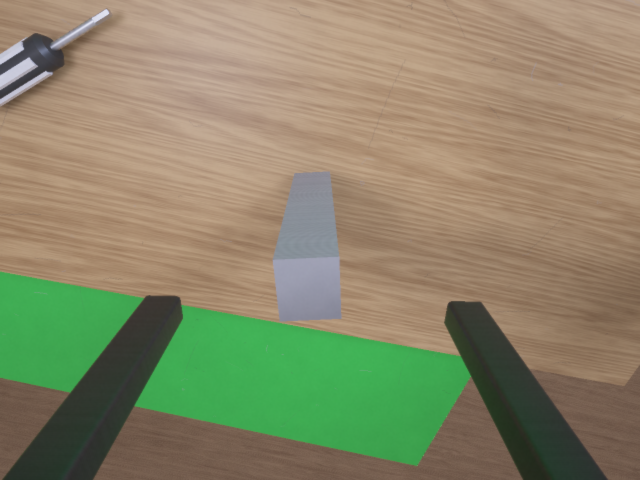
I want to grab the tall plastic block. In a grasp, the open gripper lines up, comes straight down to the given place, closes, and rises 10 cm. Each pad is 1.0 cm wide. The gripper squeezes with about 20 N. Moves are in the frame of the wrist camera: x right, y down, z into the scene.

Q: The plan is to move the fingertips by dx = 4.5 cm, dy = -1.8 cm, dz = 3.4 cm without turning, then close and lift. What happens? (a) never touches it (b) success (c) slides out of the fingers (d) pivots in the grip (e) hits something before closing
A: e

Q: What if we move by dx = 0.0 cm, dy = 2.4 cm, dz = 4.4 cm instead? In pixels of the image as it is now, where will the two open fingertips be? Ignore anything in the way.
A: (217, 342) and (413, 345)

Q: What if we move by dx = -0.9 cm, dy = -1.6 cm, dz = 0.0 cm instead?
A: (157, 259) and (418, 265)
